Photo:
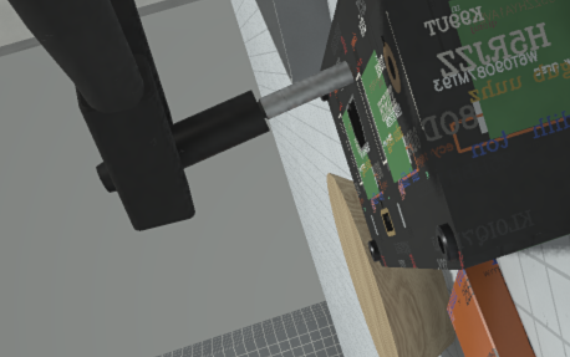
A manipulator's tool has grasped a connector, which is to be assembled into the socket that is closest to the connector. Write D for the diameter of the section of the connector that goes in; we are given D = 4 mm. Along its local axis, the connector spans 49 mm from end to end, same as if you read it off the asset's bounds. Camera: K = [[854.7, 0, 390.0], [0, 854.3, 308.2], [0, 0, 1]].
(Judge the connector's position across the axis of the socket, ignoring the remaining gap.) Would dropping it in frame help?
Yes
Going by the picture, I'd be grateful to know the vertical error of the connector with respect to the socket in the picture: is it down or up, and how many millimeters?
Up, 1.6 mm
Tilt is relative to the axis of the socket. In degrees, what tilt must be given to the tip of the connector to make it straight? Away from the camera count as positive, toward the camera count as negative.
+2°
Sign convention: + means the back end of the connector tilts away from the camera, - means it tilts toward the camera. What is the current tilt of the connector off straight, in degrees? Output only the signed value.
+2
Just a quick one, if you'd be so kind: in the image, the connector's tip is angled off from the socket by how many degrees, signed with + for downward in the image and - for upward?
-7°
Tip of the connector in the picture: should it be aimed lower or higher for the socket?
lower
